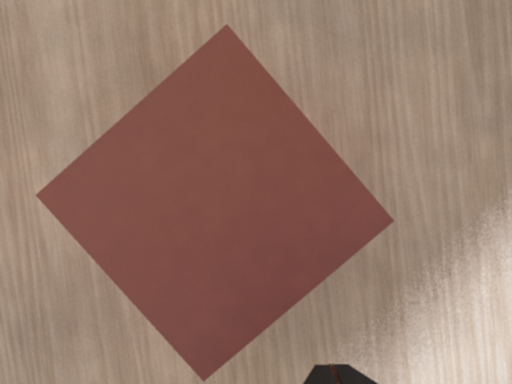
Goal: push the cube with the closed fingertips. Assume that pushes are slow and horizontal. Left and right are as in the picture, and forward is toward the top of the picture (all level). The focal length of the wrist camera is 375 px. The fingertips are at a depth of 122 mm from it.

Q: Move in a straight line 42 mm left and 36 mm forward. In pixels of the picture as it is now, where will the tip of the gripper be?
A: (201, 271)

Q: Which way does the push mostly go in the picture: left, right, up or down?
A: left

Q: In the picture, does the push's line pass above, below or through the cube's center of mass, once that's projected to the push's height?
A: Below it

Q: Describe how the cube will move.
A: It slides, and turns clockwise by about 35° (seen from above).
